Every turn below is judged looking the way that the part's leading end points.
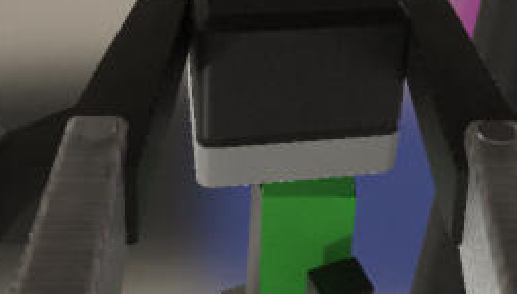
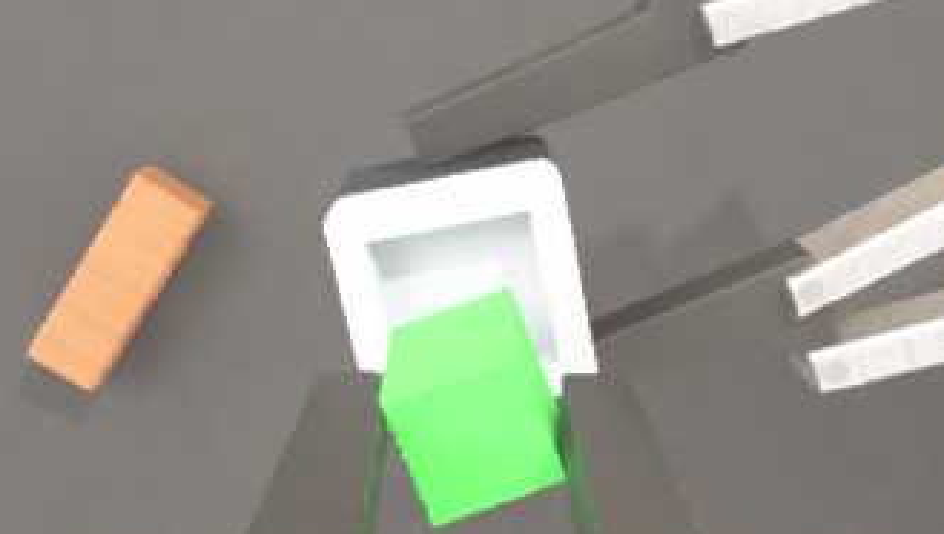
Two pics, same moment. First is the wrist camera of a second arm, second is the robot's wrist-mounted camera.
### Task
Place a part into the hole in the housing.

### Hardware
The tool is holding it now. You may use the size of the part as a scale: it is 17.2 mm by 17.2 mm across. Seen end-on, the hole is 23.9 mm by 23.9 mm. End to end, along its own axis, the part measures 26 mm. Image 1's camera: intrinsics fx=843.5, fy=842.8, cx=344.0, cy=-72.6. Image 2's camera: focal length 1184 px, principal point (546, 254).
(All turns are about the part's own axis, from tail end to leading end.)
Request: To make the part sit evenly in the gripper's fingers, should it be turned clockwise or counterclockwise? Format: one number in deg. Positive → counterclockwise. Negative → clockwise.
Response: -22
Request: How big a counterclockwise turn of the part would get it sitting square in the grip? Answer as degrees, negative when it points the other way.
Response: -22
